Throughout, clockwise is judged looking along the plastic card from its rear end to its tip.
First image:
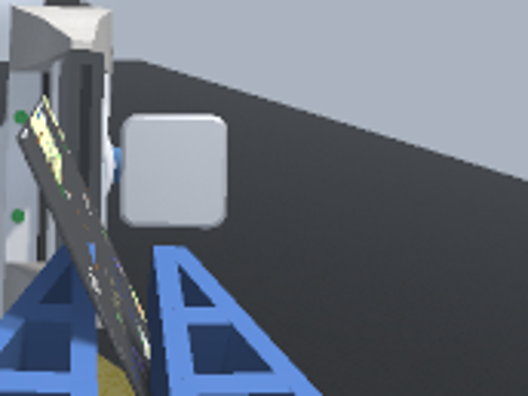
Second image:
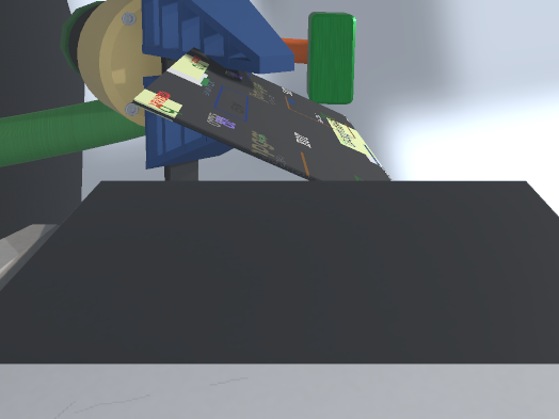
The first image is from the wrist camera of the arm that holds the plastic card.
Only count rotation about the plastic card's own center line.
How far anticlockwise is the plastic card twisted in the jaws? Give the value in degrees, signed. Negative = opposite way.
+26
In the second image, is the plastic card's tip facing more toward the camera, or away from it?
Toward
